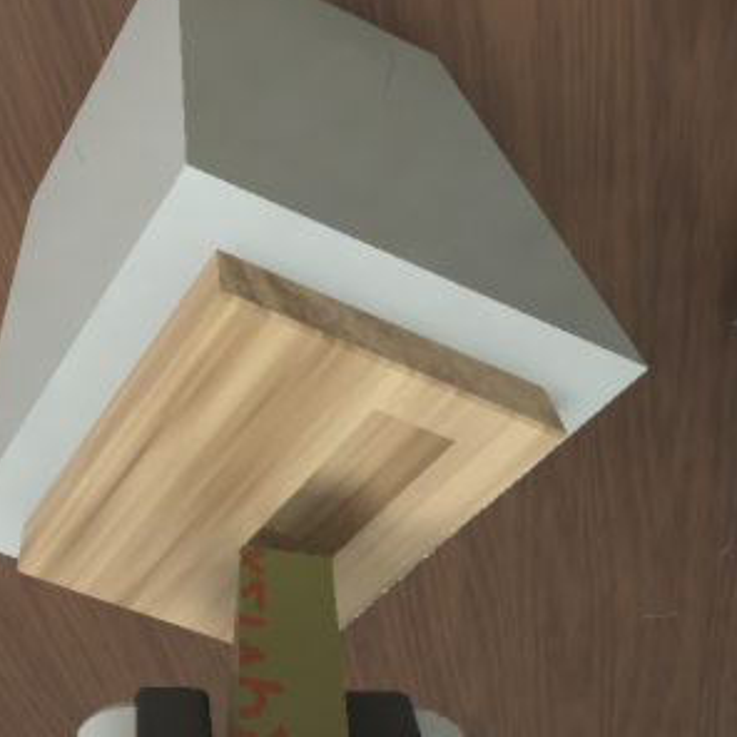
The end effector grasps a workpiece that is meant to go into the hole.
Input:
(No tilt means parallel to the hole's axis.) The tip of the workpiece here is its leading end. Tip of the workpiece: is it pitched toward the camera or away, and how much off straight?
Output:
Away, 8°

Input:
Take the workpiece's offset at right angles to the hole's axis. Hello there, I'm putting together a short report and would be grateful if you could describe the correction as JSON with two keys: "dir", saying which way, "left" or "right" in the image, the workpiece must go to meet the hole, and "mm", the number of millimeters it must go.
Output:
{"dir": "right", "mm": 10}

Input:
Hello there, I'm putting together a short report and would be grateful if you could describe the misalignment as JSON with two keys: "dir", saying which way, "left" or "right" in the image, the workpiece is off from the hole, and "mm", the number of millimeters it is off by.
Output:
{"dir": "left", "mm": 10}

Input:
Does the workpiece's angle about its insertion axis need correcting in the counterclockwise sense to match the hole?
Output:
No.

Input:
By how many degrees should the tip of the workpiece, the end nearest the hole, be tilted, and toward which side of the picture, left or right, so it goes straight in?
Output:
4° to the left

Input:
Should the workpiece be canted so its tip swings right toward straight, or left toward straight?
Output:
Left

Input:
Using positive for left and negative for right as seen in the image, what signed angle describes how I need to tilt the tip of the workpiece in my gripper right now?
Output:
4°

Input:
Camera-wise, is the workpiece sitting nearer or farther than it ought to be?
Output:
farther

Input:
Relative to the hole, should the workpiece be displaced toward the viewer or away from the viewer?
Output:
Toward the viewer
